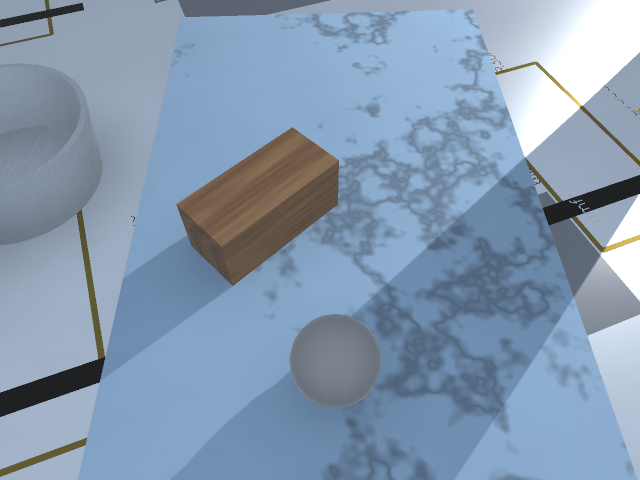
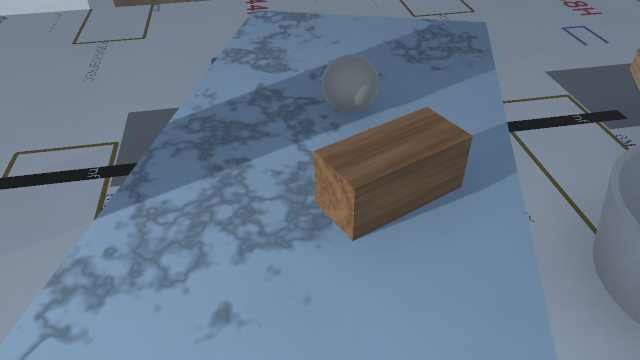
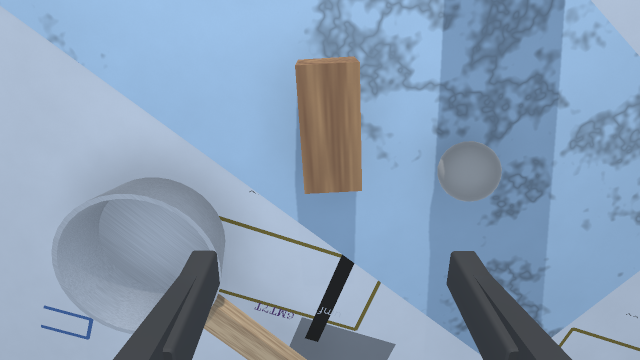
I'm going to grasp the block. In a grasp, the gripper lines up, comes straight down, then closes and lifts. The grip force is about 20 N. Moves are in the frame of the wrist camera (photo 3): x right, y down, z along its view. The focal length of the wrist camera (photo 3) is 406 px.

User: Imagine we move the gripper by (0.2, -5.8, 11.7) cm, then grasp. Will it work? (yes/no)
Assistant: no

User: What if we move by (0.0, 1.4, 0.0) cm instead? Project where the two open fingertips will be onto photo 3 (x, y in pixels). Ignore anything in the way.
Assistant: (218, 310) and (448, 310)

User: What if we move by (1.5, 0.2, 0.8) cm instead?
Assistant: (267, 269) and (483, 269)

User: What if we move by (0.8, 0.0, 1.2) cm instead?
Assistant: (248, 260) and (458, 261)

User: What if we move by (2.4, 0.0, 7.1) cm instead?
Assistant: (302, 237) and (452, 237)

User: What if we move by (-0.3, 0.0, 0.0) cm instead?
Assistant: (208, 268) and (437, 268)

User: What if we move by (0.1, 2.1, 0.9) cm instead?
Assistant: (227, 322) and (442, 322)

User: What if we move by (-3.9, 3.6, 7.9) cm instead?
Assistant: (182, 304) and (326, 304)

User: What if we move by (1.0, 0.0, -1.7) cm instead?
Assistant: (238, 280) and (500, 281)
